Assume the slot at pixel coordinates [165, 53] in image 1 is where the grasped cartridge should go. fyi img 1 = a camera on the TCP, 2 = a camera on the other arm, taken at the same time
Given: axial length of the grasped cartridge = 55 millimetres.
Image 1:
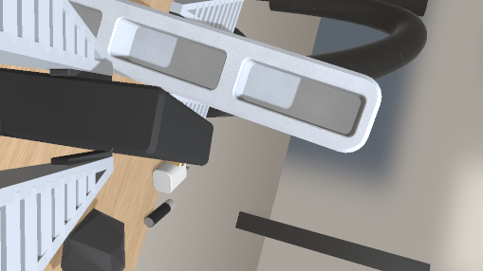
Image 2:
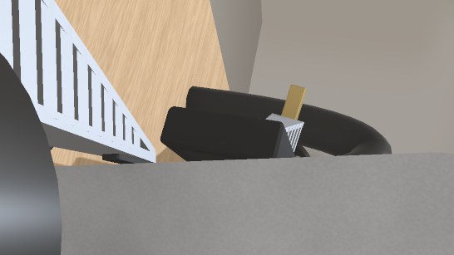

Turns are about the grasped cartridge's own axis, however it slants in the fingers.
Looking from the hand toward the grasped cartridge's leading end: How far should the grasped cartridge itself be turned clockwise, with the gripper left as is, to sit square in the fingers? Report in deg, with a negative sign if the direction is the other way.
-7
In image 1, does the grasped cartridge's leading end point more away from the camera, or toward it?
Away
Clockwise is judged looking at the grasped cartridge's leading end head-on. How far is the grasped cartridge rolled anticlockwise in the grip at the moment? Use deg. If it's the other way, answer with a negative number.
7
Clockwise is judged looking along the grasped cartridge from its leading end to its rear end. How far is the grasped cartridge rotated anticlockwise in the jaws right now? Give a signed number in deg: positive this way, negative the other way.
7
